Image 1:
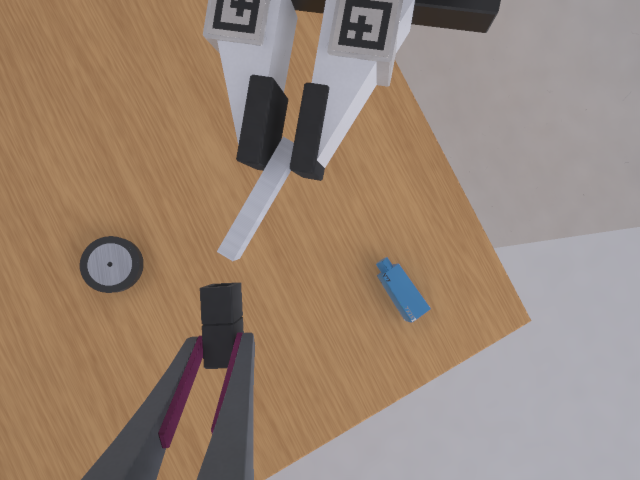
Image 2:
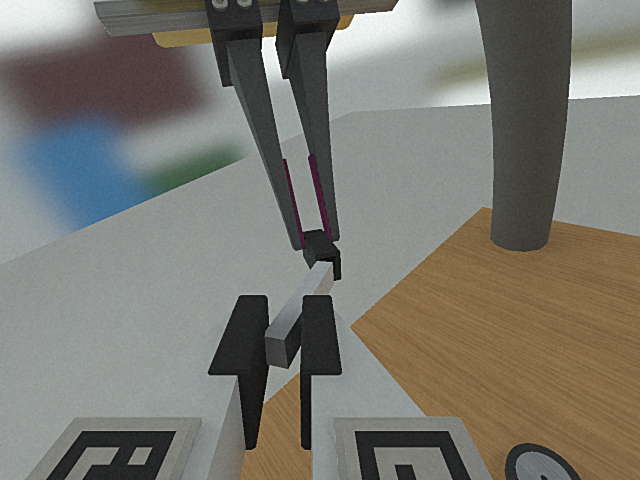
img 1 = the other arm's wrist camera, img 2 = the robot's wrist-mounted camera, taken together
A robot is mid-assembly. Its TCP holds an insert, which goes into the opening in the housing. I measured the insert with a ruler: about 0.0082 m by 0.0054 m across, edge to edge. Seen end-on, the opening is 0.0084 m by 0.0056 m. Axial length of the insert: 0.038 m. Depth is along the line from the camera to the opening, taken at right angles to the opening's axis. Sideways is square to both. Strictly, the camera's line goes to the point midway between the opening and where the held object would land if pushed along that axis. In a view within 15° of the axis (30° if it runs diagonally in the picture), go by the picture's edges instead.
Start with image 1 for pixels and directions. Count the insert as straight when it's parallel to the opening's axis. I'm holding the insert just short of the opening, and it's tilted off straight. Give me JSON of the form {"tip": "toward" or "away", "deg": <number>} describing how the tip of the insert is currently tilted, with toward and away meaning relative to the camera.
{"tip": "away", "deg": 13}

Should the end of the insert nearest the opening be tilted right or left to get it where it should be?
right

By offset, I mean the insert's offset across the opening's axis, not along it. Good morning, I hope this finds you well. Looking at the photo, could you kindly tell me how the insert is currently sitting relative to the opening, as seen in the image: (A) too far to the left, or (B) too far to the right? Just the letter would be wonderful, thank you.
B

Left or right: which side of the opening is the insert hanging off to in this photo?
right

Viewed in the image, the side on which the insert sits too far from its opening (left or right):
Right

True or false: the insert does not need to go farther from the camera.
False

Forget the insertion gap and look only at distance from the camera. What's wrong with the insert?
Too close to the camera.

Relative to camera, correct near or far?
Far
